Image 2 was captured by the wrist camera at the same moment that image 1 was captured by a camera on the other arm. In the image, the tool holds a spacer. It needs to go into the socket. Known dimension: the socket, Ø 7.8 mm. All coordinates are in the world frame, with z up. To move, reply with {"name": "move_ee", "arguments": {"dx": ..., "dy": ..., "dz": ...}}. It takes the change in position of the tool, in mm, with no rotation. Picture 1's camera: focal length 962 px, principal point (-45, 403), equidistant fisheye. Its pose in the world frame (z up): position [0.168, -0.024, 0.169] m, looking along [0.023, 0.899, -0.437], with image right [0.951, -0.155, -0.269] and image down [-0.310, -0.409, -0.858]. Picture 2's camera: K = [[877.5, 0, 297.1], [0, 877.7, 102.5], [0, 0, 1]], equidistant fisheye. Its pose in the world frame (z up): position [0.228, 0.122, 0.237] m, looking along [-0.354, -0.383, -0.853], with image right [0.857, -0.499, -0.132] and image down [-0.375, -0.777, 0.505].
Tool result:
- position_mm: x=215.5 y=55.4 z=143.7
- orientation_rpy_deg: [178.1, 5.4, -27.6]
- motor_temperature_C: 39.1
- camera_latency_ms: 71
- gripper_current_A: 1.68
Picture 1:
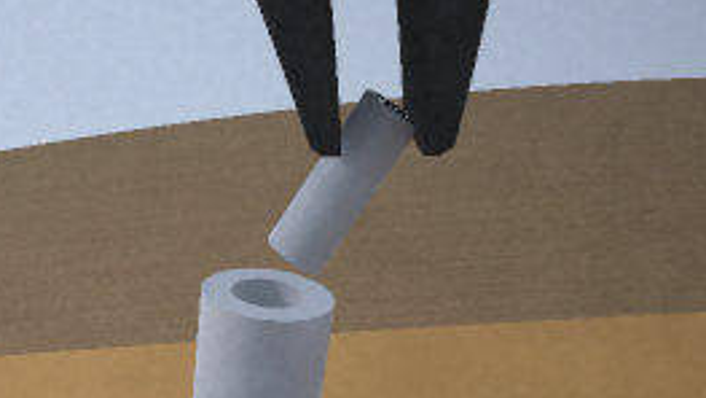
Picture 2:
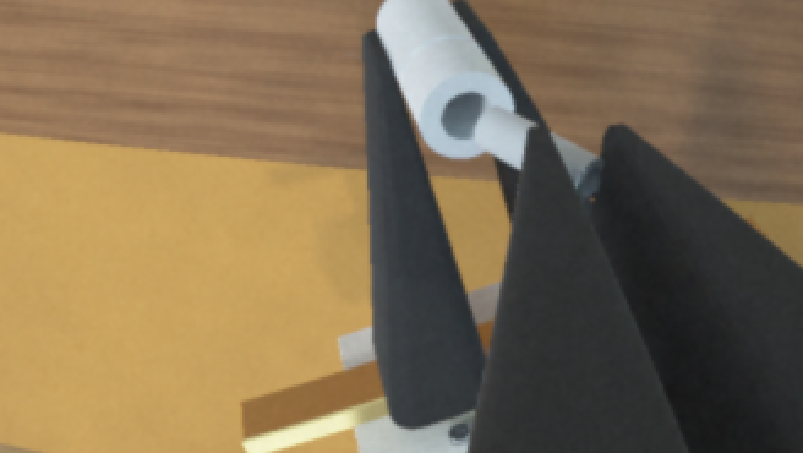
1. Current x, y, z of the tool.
x=215.5 y=55.4 z=143.7

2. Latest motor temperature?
39.1 C

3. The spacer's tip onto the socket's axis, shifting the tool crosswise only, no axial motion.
{"name": "move_ee", "arguments": {"dx": -2.1, "dy": 0.7, "dz": 0.5}}
